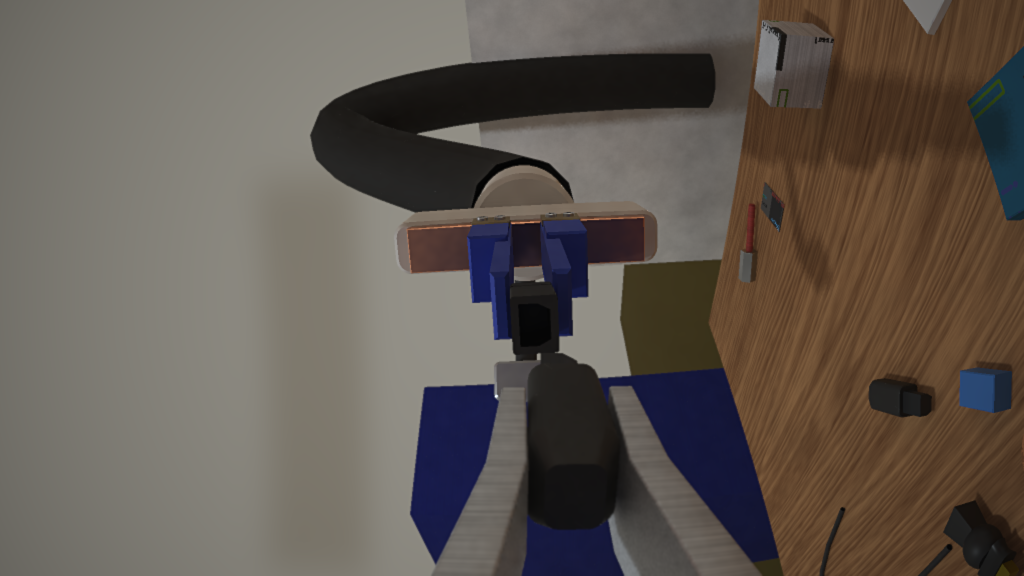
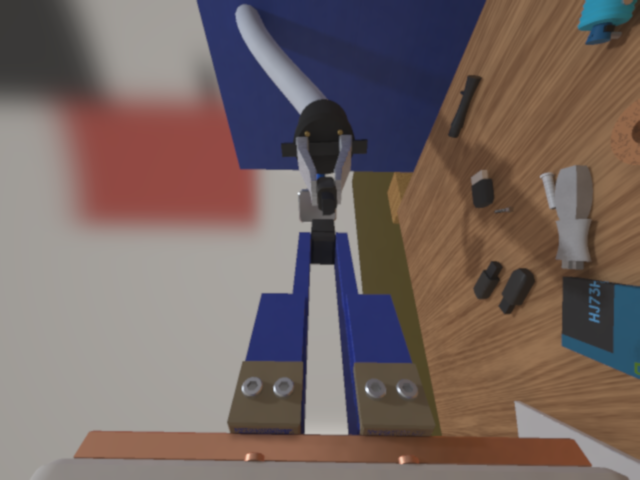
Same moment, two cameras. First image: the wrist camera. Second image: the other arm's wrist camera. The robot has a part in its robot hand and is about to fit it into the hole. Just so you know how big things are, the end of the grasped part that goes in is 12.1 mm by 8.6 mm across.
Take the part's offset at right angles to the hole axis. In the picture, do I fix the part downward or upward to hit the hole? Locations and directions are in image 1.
Fix it upward in the picture.
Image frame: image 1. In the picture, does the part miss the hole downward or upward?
It misses downward in the picture.
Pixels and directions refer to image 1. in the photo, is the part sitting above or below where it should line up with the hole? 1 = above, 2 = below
2
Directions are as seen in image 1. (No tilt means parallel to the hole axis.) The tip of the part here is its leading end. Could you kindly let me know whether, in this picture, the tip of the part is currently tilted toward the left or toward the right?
The tip is tilted toward the right.
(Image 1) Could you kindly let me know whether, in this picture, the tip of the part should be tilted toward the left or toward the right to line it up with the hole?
The tip should be tilted toward the left.
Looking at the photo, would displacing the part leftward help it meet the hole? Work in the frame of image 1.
Yes
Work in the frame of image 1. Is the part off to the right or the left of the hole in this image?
The right
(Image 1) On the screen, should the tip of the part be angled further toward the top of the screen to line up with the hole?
No
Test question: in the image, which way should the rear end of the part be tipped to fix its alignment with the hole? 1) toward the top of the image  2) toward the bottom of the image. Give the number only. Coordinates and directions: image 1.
1
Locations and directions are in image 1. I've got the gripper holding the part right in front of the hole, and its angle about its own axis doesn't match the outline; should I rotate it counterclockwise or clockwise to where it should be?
Rotate it 3.2° counterclockwise.
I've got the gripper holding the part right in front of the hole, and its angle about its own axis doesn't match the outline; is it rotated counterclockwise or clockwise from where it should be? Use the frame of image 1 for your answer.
It's rotated 3.2° clockwise from where it should be.
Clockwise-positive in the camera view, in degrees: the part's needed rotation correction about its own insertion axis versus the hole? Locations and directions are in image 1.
-3.2°
